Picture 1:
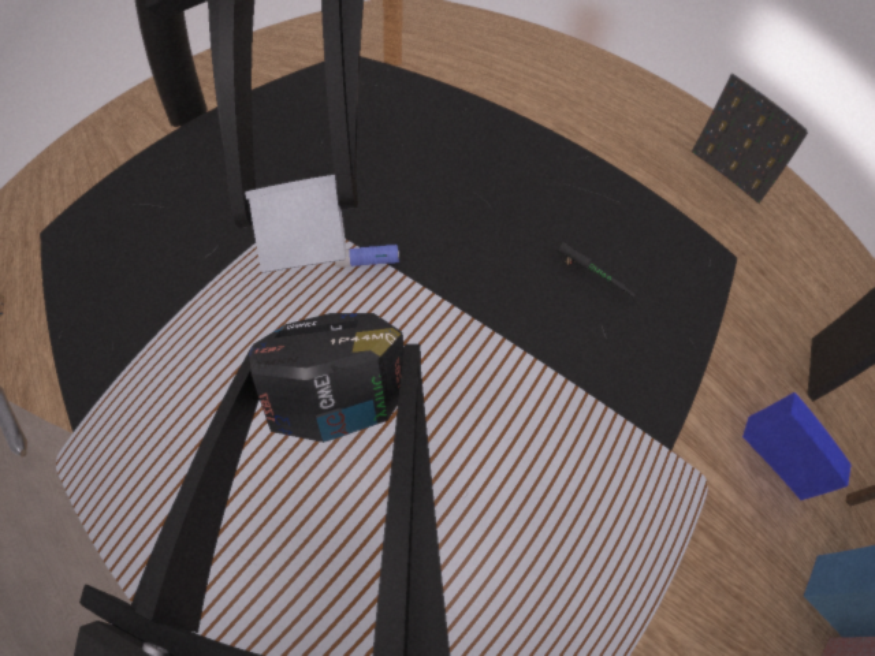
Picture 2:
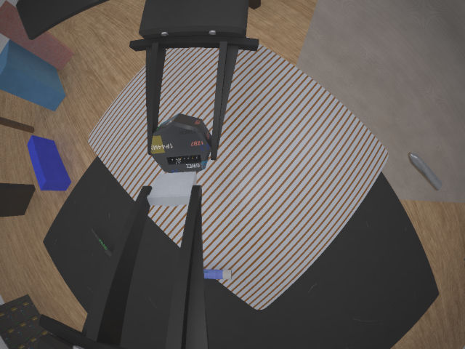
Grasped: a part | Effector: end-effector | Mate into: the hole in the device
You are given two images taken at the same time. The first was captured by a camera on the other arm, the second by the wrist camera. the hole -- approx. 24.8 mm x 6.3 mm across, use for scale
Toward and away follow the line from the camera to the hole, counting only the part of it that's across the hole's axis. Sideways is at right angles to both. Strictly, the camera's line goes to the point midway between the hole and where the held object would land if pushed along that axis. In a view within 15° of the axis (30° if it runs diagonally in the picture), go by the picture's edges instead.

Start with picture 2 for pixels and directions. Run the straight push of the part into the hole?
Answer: Yes. It's lined up and straight, so push it straight in.

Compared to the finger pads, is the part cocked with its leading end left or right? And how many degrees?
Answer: 0.1° right

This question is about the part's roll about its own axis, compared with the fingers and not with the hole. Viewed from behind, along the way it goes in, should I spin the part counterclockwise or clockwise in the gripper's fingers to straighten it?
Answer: clockwise

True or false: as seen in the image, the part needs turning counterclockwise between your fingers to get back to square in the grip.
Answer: False
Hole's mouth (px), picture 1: [316, 329]
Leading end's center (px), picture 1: [304, 264]
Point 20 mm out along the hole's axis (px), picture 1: [303, 261]
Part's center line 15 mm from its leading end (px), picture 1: [296, 211]
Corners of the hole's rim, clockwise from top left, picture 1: [279, 330], [358, 320], [356, 327], [273, 338]
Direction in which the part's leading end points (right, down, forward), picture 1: [0.09, 0.93, 0.37]
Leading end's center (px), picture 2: [178, 175]
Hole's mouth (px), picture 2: [183, 159]
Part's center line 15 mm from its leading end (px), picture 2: [172, 191]
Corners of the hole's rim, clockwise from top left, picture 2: [166, 157], [200, 154], [201, 162], [168, 164]
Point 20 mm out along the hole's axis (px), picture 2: [177, 176]
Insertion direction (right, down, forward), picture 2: [0.02, -0.59, 0.80]
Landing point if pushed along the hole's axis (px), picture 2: [183, 159]
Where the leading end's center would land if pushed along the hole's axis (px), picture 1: [316, 329]

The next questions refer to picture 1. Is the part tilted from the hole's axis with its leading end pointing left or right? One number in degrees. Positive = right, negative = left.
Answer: 0.2
